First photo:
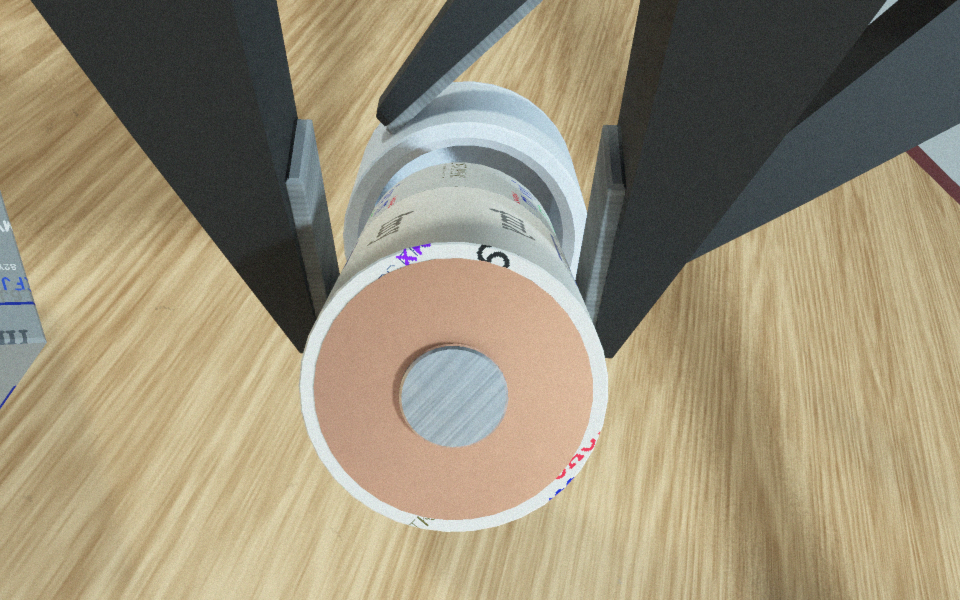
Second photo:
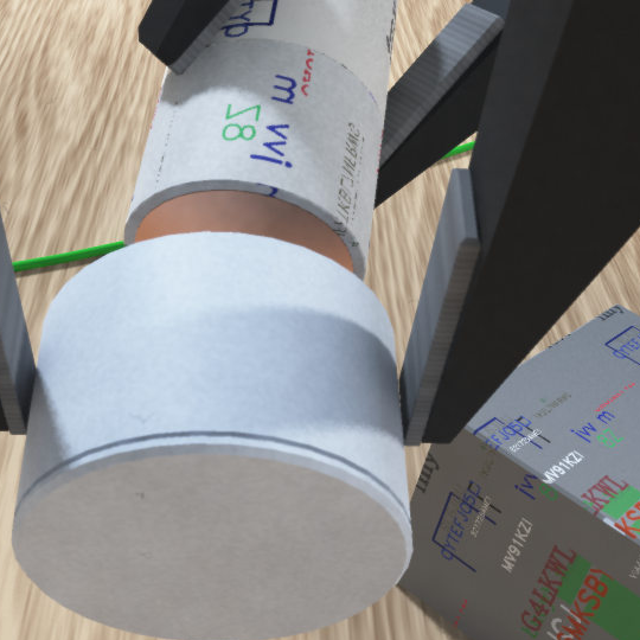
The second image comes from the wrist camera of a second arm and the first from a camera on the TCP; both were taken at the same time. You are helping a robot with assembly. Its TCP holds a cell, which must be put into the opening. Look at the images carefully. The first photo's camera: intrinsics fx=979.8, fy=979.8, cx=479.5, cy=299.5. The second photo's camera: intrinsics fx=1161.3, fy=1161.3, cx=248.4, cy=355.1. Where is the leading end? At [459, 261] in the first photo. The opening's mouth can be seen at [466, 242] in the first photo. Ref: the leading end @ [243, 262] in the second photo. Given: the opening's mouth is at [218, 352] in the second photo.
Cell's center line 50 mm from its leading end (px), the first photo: [455, 360]
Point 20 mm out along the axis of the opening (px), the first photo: [466, 290]
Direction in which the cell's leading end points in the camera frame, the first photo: [-0.01, -0.27, 0.96]
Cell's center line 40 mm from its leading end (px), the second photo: [282, 51]
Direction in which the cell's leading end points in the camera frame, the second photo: [-0.15, 0.84, -0.51]
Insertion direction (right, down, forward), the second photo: [-0.01, 0.79, -0.62]
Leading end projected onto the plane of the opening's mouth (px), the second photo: [242, 347]
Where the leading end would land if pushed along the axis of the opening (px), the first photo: [459, 227]
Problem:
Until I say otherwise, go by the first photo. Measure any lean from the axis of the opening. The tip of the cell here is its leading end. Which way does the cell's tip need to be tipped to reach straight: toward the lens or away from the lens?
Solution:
Toward the lens, by 10.7°.
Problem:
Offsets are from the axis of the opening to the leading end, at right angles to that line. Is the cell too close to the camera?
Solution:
Yes.
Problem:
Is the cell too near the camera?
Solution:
Yes
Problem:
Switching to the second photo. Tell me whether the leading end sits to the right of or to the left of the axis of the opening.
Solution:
Right
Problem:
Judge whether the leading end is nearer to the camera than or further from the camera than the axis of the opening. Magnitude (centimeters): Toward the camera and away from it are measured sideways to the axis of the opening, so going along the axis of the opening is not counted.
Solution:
Nearer, 0.11 cm
